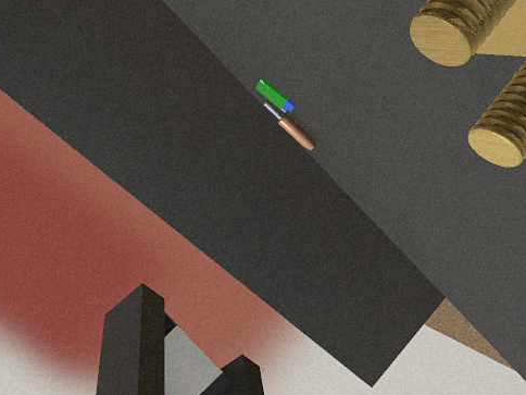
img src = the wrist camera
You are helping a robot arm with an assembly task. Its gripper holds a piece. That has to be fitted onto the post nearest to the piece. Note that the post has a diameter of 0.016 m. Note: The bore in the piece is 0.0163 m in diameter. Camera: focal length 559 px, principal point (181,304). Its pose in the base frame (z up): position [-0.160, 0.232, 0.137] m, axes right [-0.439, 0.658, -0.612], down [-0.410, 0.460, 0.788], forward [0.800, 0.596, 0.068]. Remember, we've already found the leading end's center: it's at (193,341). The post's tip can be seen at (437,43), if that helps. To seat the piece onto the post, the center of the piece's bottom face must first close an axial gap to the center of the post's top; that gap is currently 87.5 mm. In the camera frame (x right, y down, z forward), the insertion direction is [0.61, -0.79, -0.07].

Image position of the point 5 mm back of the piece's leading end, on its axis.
(178,355)
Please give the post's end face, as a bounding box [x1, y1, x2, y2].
[410, 18, 467, 66]
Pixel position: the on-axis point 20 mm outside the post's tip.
(381,115)
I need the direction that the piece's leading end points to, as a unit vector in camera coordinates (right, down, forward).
[0.72, -0.69, 0.03]
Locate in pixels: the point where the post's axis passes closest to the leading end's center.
(198,348)
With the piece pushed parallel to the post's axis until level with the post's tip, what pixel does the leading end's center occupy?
(422,48)
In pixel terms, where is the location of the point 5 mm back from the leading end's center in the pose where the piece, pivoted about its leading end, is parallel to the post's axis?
(180,356)
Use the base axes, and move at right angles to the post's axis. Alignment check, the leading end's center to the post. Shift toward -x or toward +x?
-x
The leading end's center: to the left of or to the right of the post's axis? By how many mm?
left, 2.1 mm
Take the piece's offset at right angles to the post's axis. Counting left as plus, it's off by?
2.1 mm
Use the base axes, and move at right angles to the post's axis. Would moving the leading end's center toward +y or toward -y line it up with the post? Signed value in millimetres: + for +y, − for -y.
-2.0
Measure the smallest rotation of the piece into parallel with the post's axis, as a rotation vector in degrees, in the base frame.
[-10, -1, 0]
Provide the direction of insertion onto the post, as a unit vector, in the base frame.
[0.00, 0.00, -1.00]
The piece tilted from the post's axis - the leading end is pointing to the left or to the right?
right
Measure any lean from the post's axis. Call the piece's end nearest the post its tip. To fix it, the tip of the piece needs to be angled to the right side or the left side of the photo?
It needs to be angled to the left side.
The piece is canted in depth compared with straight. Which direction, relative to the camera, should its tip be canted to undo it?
Toward the camera
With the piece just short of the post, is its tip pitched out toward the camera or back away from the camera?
Back away from the camera
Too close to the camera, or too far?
Too far.
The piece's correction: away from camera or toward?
Toward the camera.
